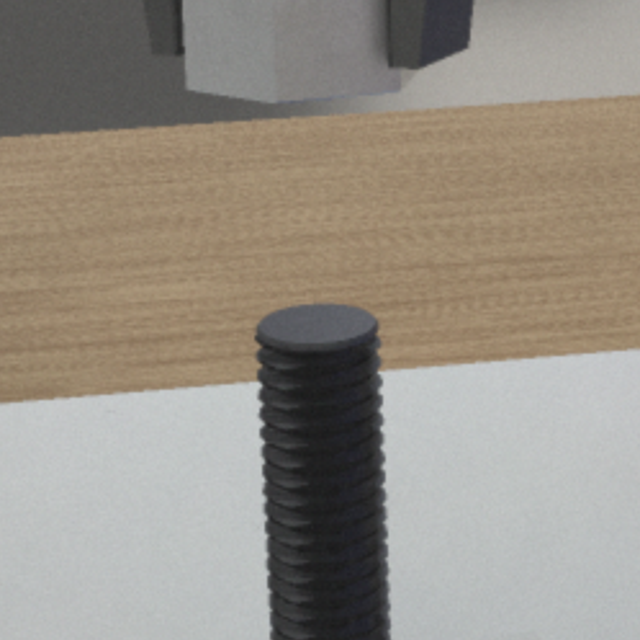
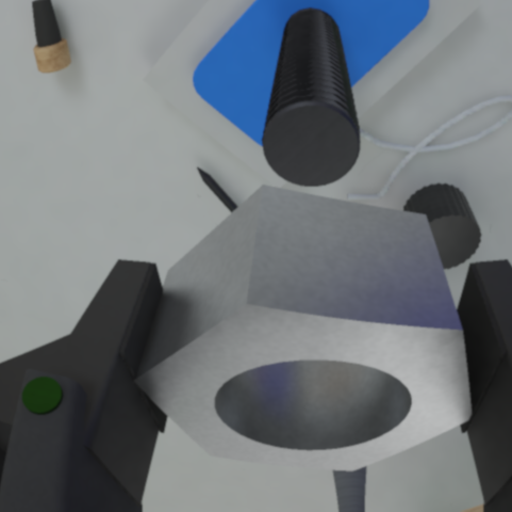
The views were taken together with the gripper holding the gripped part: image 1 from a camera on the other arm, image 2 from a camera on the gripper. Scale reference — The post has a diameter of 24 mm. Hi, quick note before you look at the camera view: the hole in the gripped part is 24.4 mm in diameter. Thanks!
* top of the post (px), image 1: (317, 322)
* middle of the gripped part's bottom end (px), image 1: (306, 78)
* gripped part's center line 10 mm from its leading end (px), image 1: (304, 23)
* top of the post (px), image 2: (311, 147)
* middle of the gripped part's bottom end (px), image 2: (312, 297)
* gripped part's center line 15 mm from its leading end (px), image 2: (312, 378)
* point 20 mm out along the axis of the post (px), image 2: (311, 198)
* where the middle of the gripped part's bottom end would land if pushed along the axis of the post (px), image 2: (311, 147)
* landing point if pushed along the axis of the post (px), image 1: (317, 322)
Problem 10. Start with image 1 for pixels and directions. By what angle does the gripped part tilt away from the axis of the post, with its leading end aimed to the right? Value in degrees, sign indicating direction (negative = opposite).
0
